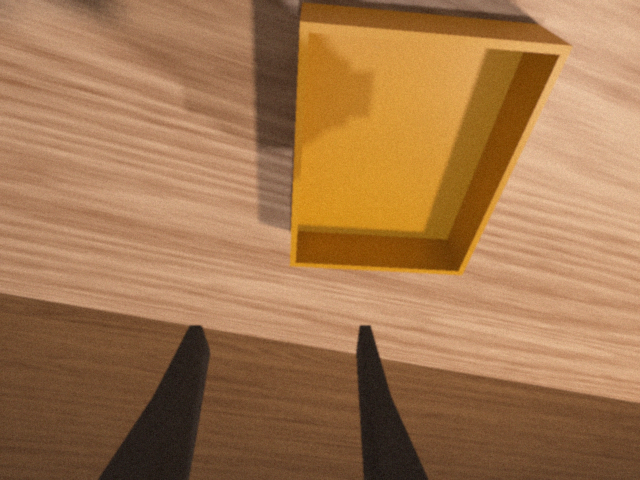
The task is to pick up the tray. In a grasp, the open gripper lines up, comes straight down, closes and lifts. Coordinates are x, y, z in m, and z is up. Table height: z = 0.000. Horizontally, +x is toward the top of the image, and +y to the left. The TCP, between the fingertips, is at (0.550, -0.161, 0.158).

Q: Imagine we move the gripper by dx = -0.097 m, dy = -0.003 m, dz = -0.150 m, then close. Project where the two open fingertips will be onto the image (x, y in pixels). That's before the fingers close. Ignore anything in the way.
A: (277, 239) and (337, 239)

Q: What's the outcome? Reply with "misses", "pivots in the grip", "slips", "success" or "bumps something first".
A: bumps something first

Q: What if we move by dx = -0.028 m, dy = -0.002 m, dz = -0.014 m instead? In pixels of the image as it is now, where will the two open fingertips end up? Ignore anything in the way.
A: (235, 348) and (356, 348)

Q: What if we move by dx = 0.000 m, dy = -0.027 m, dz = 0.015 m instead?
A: (295, 386) and (462, 386)
